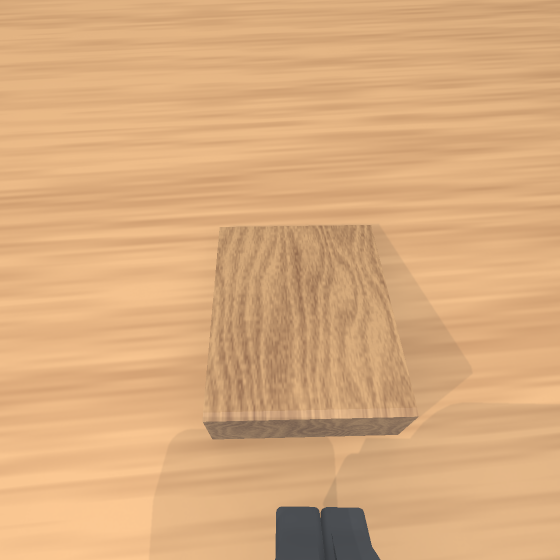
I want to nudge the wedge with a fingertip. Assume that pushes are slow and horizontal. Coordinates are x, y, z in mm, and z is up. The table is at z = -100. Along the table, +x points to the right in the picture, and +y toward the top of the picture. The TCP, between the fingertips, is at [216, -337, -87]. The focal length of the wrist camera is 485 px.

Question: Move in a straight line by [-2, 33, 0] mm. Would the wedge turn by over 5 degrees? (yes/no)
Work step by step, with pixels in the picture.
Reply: The push goes from [319, 524] to [305, 376].
In the picture, it goes mostly up.
The center of mass is at [302, 339]. Projected to the push's height, it's at [303, 330].
The push's line passes through the center of mass.
Pushing up, through the center of mass, slides it with almost no turn.
Answer: no
